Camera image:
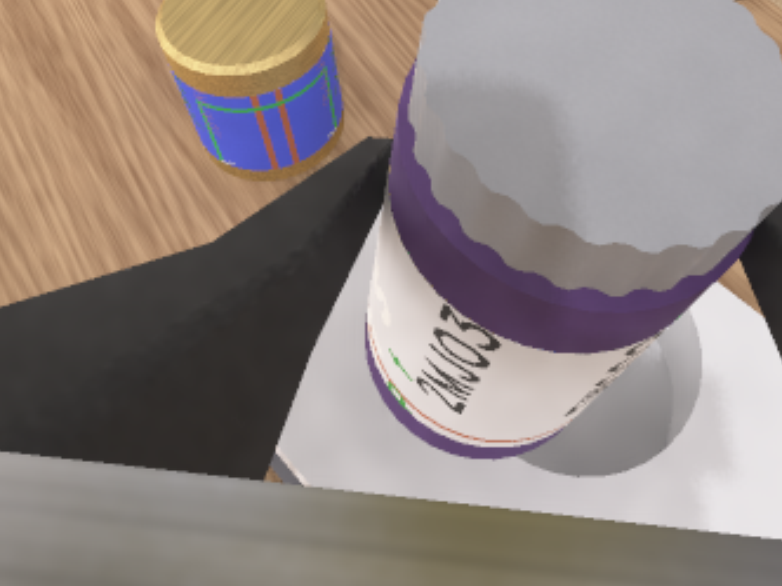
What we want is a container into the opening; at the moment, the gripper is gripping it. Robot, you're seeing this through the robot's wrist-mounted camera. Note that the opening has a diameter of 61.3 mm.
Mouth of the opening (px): [575, 340]
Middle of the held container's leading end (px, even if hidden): [480, 337]
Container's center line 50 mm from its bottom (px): [530, 238]
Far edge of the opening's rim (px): [596, 233]
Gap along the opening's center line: 14 mm
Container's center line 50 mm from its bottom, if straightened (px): [491, 228]
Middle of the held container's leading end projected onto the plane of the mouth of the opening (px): [478, 359]
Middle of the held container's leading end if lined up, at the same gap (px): [583, 318]

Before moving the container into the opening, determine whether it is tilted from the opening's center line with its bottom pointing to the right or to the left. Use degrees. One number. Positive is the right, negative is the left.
-8

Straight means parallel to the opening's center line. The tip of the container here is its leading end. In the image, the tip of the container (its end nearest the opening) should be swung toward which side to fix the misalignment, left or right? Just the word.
right

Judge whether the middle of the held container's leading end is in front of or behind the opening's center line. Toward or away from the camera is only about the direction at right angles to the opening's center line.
In front
